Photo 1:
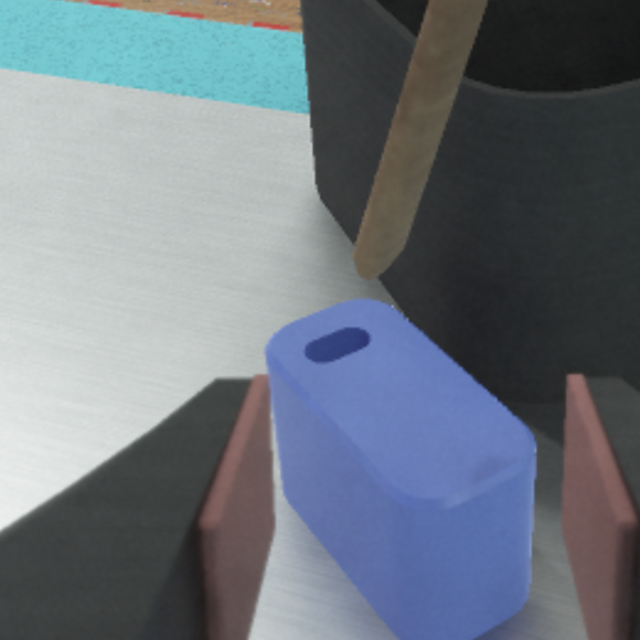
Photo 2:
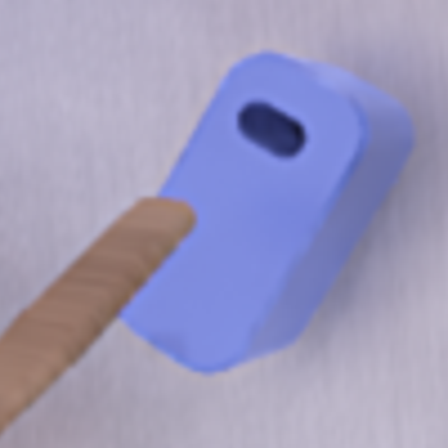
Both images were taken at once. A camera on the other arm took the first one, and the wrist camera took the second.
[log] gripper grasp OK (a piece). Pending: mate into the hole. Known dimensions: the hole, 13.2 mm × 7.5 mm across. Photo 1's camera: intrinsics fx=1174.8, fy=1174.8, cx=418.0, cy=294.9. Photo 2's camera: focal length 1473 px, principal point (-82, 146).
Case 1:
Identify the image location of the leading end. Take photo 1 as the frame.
(372, 268)

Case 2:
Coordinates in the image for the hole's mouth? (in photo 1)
(337, 344)

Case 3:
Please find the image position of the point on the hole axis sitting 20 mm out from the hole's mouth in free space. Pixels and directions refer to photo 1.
(330, 255)

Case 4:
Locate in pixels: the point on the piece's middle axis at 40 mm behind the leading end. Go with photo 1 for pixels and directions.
(439, 61)

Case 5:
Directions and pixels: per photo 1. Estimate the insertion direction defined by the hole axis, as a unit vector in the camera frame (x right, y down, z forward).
[0.02, 0.81, 0.59]

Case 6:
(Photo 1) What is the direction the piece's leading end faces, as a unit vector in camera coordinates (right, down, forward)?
[-0.26, 0.72, 0.64]

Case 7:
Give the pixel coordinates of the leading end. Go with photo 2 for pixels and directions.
(171, 207)

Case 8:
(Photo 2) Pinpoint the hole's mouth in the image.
(271, 129)

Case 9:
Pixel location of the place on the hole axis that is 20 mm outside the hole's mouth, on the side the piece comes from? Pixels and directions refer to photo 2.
(234, 126)

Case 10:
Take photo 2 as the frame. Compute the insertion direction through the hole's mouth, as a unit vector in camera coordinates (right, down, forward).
[0.51, 0.01, 0.86]

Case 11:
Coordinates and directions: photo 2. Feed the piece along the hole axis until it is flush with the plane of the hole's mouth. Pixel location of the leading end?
(224, 204)

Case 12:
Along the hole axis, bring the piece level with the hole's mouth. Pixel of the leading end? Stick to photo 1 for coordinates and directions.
(379, 390)

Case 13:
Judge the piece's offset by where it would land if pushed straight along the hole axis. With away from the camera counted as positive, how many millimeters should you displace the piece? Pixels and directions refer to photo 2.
-9 mm

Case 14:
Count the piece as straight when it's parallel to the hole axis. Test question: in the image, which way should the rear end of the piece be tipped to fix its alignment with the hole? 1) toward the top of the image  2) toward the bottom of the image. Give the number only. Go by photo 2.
1

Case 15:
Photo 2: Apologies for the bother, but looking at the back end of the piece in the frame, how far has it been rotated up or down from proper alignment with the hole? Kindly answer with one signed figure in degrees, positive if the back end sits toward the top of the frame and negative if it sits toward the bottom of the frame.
-17°

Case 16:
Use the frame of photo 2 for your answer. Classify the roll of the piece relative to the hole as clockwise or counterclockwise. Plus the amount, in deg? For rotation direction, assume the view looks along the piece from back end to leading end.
counterclockwise, 24 degrees

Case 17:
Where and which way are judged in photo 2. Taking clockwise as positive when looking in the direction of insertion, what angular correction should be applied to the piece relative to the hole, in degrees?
24°

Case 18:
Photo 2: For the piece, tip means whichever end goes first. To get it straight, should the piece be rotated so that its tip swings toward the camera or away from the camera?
Toward the camera

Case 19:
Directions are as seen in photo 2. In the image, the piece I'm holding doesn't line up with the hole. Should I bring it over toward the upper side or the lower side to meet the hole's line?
upper

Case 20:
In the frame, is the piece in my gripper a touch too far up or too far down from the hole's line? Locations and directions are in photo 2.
down

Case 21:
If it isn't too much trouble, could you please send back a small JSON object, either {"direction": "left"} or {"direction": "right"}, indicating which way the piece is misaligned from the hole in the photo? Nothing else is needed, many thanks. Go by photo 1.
{"direction": "right"}

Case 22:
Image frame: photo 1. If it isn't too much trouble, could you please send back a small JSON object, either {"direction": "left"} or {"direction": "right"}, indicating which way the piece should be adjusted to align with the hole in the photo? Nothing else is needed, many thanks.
{"direction": "left"}
